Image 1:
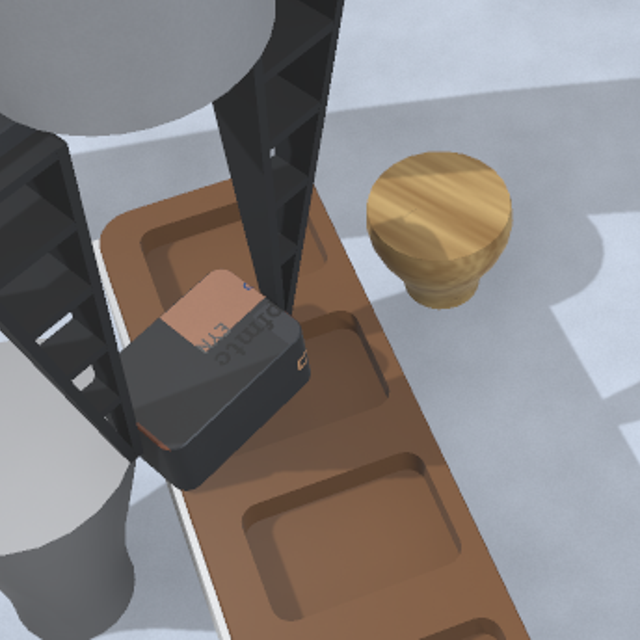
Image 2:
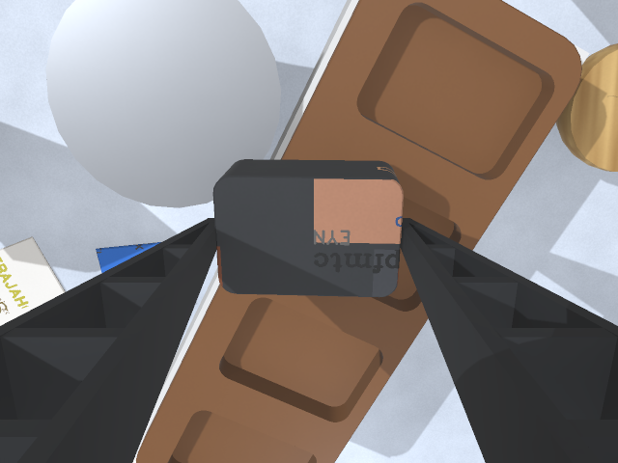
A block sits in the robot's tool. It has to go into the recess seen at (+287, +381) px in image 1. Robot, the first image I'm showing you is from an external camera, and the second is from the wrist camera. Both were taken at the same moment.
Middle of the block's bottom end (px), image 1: (211, 399)
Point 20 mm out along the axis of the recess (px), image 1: (279, 337)
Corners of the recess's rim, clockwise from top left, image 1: (182, 362), (351, 305), (395, 400), (218, 462)
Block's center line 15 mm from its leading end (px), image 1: (201, 368)
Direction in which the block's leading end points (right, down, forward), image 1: [0.11, 0.62, 0.78]
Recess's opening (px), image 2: (371, 241)
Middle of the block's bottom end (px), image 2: (311, 214)
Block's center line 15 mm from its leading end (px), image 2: (308, 231)
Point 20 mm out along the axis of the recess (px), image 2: (379, 266)
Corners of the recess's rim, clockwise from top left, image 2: (325, 157), (467, 228), (411, 316), (276, 253)
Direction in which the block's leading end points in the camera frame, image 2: [0.05, -0.33, 0.94]
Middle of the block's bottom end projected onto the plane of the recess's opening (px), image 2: (311, 211)
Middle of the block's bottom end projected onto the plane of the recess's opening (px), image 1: (212, 405)
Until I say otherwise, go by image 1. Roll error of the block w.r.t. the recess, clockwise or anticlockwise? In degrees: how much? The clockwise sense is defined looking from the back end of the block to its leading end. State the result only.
27° anticlockwise
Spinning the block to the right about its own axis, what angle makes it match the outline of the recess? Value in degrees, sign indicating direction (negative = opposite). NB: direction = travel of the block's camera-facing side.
-27
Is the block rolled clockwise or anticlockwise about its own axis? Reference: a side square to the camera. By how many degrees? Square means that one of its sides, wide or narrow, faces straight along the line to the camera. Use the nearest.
29° anticlockwise
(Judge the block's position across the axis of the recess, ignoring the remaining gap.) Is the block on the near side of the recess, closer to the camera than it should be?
Yes
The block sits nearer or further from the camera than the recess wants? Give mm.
Nearer, 3 mm.
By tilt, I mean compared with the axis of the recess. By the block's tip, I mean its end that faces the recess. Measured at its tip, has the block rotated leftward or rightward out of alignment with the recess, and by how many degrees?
Rightward, 2°
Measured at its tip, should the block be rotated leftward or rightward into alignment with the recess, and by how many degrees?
Leftward, 2°
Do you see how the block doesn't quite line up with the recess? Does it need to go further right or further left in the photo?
It needs to go further right.
